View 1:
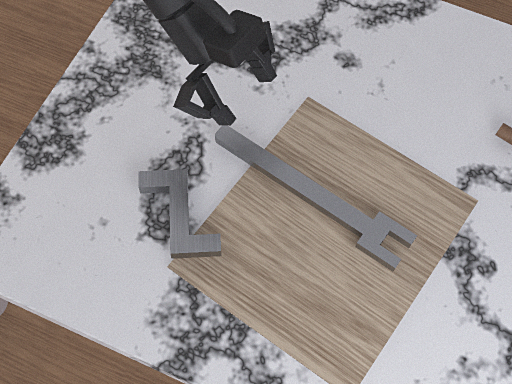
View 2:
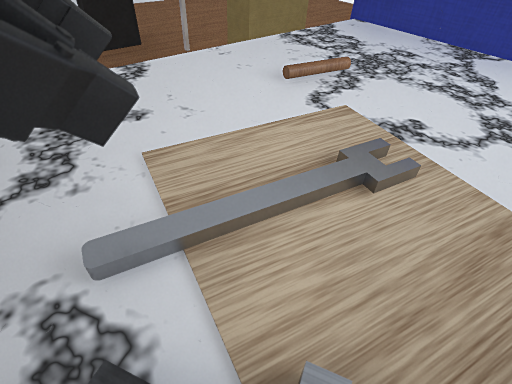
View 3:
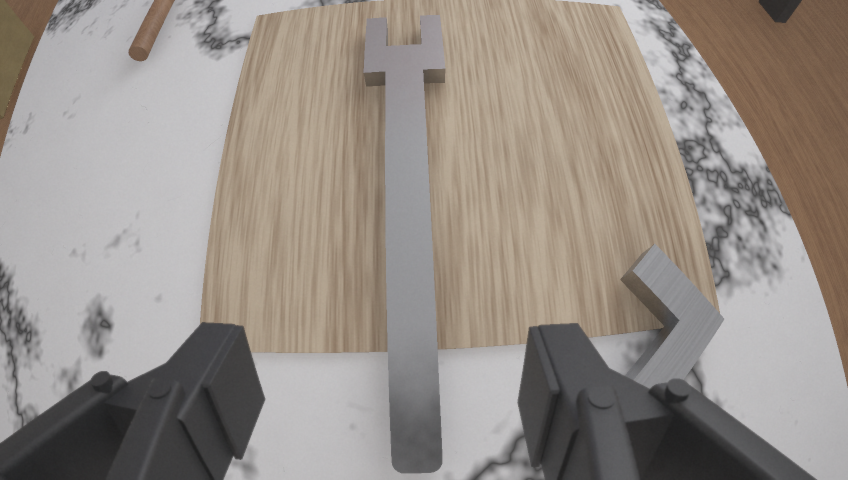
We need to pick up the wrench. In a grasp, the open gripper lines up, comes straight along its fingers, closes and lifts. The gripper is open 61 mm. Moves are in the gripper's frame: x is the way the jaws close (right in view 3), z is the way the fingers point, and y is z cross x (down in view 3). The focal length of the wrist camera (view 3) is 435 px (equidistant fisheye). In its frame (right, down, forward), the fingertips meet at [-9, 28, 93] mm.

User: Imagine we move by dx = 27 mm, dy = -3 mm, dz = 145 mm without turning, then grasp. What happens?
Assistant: A finger hits the wrench on the way in.

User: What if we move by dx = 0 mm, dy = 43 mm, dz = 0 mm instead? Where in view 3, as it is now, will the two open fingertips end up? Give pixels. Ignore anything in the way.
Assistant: [292, 472] and [503, 476]

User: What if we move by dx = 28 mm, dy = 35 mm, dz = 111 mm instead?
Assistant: [403, 270] and [529, 268]

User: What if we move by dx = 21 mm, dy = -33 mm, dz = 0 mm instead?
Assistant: [321, 232] and [638, 229]

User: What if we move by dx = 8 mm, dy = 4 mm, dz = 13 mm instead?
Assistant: [302, 344] and [540, 342]

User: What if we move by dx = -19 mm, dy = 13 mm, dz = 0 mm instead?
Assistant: [204, 397] and [438, 410]

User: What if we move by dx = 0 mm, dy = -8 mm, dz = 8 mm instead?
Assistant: [259, 314] and [519, 314]

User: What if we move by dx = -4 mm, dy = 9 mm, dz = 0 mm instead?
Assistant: [249, 391] and [501, 397]
